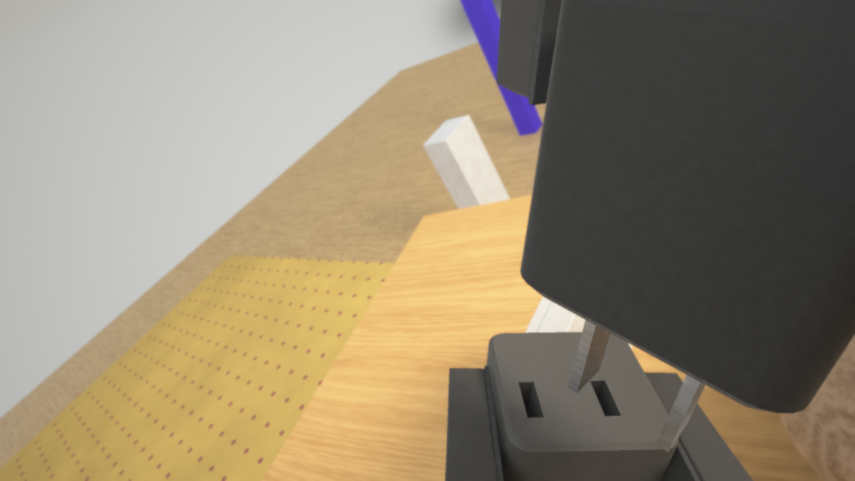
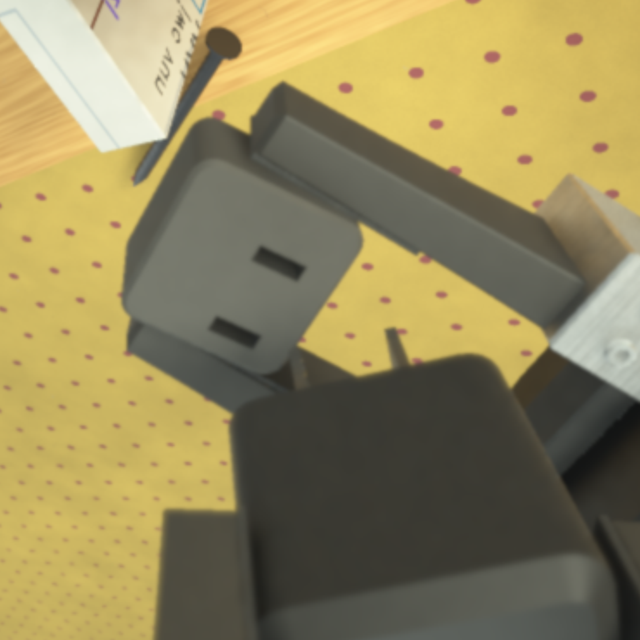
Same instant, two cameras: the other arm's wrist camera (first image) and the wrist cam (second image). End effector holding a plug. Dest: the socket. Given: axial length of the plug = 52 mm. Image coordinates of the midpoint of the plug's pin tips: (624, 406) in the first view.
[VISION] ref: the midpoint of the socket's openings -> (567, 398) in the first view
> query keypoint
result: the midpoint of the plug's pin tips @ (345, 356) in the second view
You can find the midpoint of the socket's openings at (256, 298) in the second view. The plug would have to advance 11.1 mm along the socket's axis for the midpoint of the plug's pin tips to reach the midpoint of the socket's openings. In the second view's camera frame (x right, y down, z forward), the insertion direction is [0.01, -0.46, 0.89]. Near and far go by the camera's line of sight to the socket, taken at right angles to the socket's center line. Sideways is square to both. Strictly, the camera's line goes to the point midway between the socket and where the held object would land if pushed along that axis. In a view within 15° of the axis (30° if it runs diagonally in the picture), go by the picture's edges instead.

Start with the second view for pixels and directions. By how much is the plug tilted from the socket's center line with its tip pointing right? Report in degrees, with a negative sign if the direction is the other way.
-0.6
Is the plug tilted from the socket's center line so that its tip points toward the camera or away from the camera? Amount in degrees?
0.7° away
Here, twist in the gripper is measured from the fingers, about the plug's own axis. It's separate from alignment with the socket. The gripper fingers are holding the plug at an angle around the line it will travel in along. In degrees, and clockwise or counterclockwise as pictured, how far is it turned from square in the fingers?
16.7 degrees, counterclockwise
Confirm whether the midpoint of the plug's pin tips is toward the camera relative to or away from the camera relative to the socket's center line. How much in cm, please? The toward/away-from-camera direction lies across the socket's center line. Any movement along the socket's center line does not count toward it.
0.49 cm away
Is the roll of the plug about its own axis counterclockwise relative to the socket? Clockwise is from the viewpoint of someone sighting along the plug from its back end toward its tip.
No
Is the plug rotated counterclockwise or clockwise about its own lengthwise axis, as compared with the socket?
Clockwise
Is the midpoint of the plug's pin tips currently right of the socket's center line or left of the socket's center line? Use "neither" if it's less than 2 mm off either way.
Right
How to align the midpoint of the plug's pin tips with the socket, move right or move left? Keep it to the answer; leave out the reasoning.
Left
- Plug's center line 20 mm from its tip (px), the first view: (666, 289)
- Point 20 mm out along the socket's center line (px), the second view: (268, 380)
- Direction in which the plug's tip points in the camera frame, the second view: [0.01, -0.45, 0.89]
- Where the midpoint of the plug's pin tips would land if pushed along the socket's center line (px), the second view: (333, 313)
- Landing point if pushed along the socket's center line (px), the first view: (608, 456)
